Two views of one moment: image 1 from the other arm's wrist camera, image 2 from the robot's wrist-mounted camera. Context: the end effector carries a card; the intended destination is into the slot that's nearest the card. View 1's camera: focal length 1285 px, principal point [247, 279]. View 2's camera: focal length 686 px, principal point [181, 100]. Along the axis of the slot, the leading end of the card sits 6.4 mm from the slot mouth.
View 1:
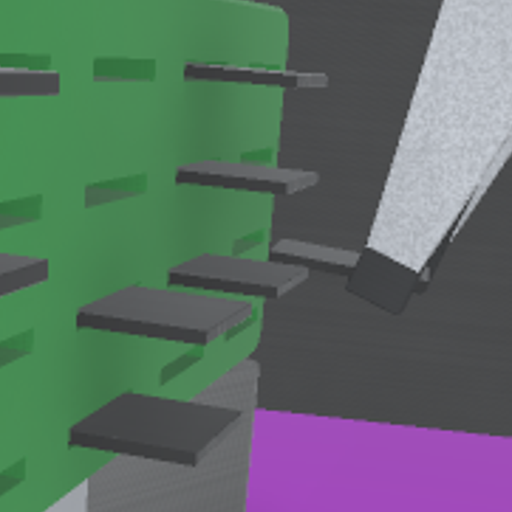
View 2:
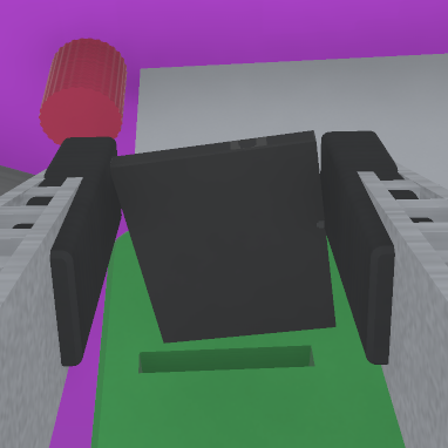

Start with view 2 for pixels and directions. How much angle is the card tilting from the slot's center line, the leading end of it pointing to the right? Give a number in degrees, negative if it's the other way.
8

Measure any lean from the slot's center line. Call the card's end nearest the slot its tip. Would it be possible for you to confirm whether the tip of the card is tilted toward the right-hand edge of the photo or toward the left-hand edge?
It is tilted toward the right-hand edge.

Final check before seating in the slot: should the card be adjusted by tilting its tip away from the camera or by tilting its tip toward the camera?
It should be adjusted by tilting its tip 4° away from the camera.

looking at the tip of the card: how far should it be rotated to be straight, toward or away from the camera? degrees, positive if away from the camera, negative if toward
+4°

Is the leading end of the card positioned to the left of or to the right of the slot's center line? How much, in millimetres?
right, 3 mm

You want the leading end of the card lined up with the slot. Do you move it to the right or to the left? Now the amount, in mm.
left, 3 mm

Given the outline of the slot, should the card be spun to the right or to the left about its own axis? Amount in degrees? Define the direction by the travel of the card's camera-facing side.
right, 2°

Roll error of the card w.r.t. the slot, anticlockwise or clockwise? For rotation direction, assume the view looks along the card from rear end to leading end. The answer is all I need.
clockwise

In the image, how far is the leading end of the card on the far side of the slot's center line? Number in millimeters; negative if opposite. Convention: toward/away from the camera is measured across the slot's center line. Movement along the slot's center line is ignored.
0
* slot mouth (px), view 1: [249, 241]
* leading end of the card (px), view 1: [274, 248]
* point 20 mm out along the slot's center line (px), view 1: [342, 253]
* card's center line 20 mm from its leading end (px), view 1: [369, 267]
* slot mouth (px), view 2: [225, 359]
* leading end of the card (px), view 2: [248, 330]
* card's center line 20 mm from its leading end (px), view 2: [226, 224]
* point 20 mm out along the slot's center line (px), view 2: [223, 269]
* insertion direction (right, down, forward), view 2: [0.05, 0.80, 0.60]
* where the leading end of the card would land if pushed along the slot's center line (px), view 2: [248, 356]
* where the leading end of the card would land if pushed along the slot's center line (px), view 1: [245, 245]

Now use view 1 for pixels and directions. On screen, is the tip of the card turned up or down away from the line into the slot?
up

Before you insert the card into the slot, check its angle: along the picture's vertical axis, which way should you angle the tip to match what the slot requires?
Down
